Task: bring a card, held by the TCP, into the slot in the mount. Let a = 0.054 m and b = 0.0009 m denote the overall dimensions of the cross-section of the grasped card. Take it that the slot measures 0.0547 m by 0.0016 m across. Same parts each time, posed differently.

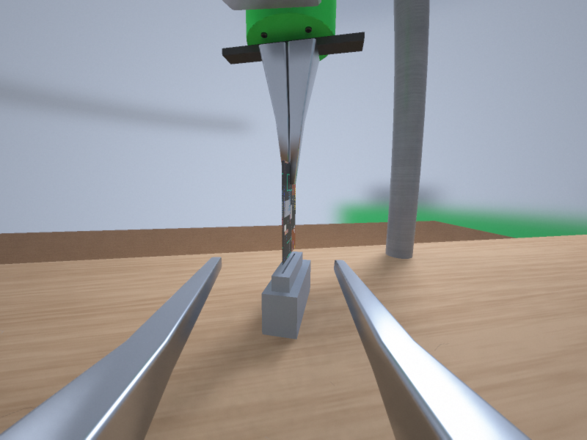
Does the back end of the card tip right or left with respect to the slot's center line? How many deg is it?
0°
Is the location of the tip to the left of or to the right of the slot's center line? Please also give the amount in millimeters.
0.0 mm
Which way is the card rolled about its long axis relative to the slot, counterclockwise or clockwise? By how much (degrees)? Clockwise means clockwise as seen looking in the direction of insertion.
0°
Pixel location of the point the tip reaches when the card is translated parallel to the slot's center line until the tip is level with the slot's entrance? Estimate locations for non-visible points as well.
(289, 262)
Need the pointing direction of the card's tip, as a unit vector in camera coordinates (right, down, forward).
[-0.01, 0.99, 0.17]

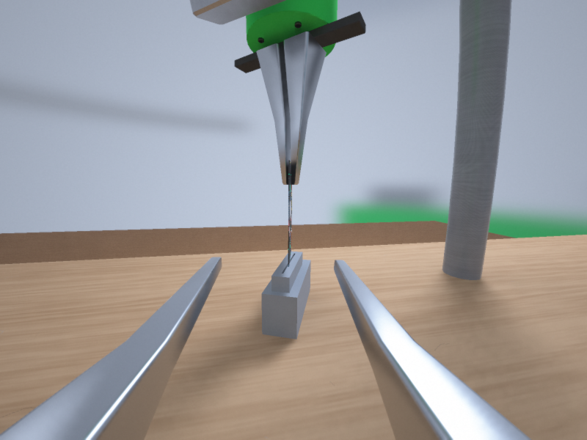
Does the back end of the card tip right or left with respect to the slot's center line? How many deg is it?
0°
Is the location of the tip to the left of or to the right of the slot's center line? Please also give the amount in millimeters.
0.7 mm right
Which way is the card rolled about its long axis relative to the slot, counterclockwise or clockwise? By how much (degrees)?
10° counterclockwise
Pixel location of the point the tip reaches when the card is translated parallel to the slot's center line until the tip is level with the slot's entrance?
(290, 263)
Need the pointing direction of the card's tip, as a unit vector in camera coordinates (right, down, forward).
[-0.01, 0.99, 0.17]

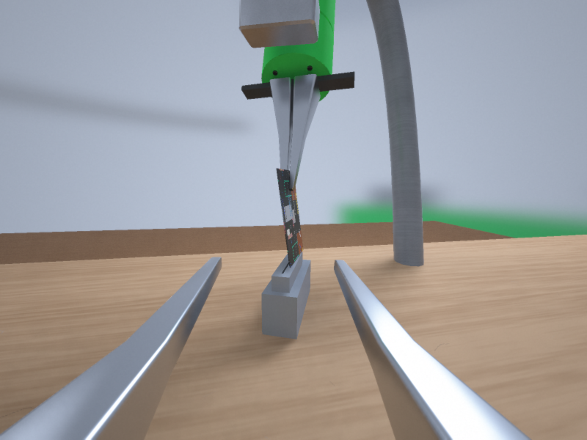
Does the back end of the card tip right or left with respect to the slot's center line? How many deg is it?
8° left
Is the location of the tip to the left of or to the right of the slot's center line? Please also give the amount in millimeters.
7.7 mm right
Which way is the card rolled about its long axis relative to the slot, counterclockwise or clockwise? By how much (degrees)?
3° clockwise
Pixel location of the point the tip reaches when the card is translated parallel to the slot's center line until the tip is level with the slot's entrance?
(297, 260)
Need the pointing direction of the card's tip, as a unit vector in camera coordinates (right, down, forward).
[0.13, 0.98, 0.14]

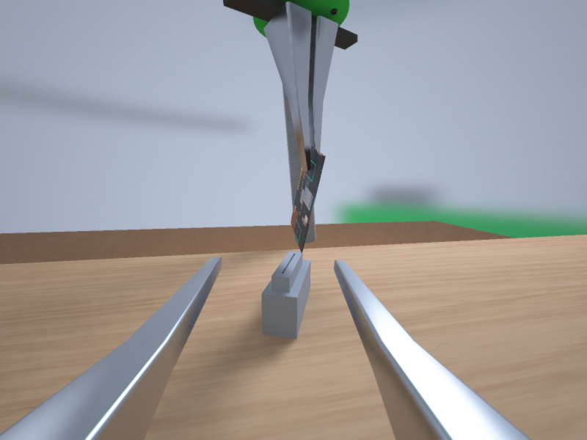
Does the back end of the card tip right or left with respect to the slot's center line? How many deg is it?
10° right
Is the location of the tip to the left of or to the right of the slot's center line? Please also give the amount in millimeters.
6.0 mm right
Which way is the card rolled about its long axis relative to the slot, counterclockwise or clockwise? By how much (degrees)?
24° counterclockwise
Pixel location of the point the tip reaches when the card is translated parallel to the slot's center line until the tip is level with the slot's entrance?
(295, 258)
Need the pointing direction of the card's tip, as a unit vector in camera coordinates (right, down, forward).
[-0.18, 0.87, 0.45]

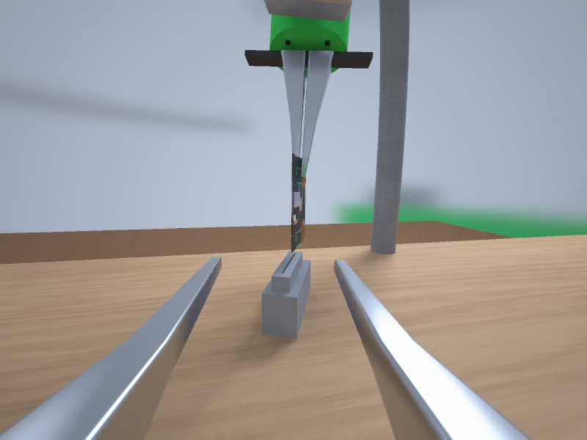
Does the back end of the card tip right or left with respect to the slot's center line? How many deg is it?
0°
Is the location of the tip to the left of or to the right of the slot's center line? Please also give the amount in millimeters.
9.2 mm right
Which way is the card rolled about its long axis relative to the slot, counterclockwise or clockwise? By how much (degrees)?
4° clockwise
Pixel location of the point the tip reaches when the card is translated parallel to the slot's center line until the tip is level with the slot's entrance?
(298, 258)
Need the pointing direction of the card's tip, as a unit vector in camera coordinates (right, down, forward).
[-0.01, 0.99, 0.14]

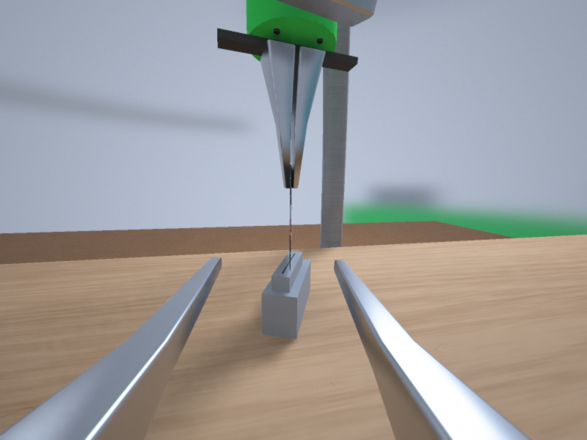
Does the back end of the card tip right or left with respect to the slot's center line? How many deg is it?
0°
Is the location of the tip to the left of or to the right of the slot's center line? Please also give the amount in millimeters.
1.0 mm right
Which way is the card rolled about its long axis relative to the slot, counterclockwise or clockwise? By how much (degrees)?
11° counterclockwise
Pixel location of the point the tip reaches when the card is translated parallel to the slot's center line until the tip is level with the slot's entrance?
(290, 263)
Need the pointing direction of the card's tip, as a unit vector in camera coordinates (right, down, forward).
[-0.01, 0.99, 0.17]

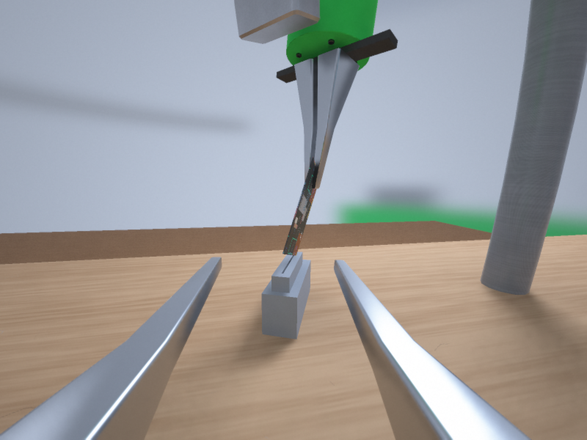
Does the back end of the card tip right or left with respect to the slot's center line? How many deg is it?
17° right
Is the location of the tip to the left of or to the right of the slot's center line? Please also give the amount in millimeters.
0.8 mm right
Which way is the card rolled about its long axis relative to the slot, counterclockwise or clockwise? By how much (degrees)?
4° clockwise
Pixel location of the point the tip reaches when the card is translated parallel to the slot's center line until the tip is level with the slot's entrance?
(290, 264)
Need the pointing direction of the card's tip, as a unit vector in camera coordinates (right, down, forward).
[-0.30, 0.95, -0.11]

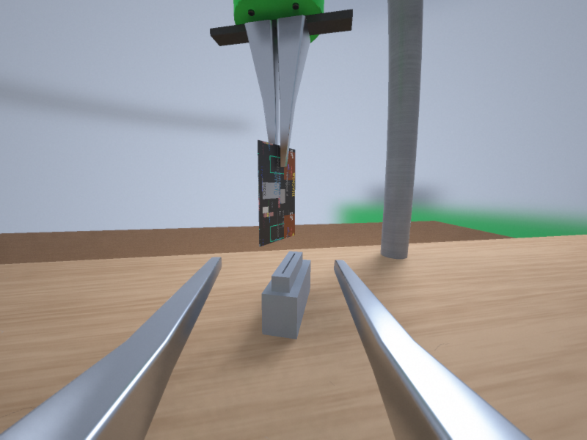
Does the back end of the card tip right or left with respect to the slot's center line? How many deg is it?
0°
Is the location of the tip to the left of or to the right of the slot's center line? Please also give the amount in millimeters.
9.9 mm left
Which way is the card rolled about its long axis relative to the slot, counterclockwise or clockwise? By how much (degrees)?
21° clockwise
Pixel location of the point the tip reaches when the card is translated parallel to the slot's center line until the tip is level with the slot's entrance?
(278, 262)
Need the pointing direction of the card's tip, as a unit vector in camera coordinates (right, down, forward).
[-0.01, 0.99, 0.15]
